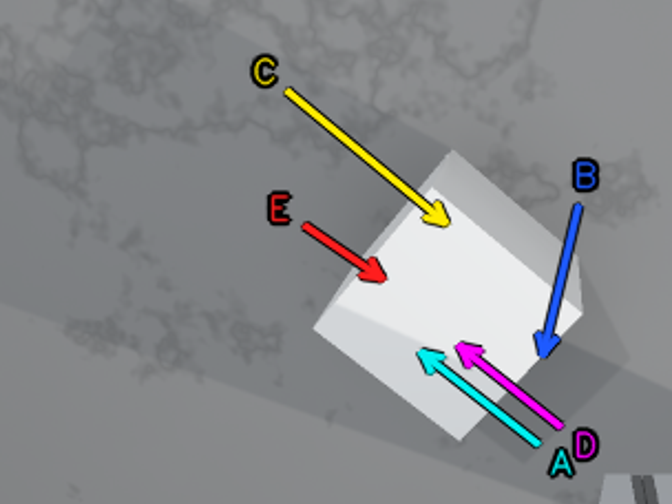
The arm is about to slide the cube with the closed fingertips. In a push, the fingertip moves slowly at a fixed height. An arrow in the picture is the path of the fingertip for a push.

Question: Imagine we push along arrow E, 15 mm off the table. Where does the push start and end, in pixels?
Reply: From (305, 226) to (381, 277)

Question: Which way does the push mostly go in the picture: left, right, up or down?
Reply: right

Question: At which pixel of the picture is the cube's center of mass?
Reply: (455, 289)

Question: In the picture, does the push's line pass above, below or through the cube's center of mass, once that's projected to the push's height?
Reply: Below it

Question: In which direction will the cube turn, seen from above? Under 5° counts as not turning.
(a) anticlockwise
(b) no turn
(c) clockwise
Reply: a
